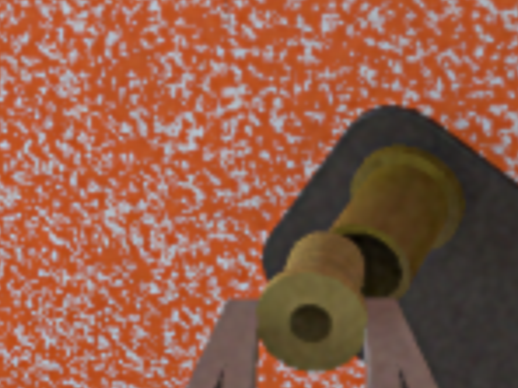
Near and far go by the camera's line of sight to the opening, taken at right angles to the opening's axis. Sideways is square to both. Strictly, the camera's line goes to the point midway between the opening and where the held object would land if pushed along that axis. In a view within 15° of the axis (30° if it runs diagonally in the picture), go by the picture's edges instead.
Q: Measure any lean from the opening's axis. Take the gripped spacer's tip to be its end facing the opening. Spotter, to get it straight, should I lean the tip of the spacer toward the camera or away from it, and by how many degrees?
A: Toward the camera, 15°
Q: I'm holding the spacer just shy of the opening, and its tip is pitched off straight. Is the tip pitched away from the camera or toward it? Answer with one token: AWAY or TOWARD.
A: AWAY
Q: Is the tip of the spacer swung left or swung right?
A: It's swung left.
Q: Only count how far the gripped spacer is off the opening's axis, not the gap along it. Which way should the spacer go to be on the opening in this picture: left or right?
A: right
